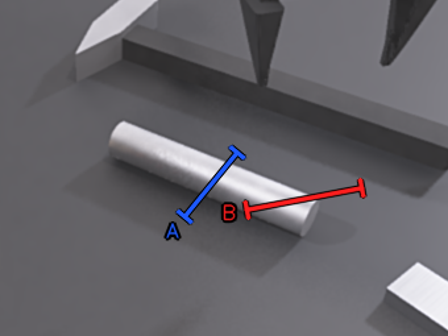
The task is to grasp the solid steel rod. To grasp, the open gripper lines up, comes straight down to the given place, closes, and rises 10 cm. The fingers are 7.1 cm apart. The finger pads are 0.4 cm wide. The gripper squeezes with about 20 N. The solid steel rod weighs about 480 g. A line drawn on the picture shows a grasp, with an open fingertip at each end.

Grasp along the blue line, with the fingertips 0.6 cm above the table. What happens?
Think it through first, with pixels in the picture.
Open fingertips: (184, 216) and (237, 152)
Way in: clear.
The fingers overlap it by 1.8 cm from their tips.
Width at the pads: 2.3 cm
Once gripped, the pads press on it head-on.
Weight: about 480 g
Center of mass: (209, 176), 0.2 cm horizontally from the middle of where it's gripped
The pads can hold that.
Answer: It's held firmly, and lifts cleanly.
